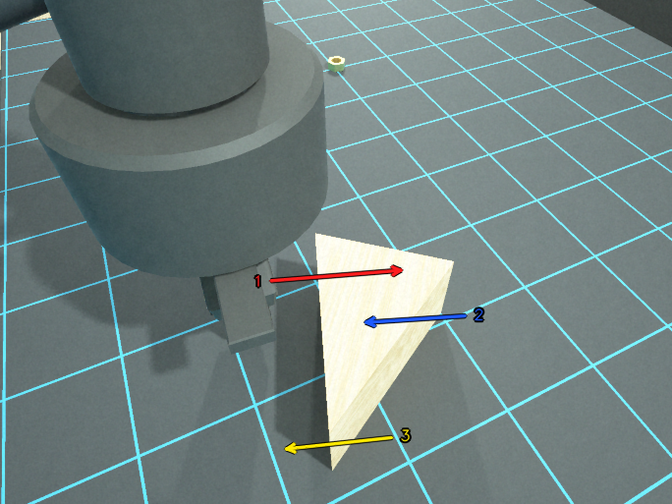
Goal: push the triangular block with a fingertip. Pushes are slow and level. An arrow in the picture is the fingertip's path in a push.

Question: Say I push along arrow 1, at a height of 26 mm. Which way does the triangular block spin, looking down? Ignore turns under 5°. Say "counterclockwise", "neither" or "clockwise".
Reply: clockwise
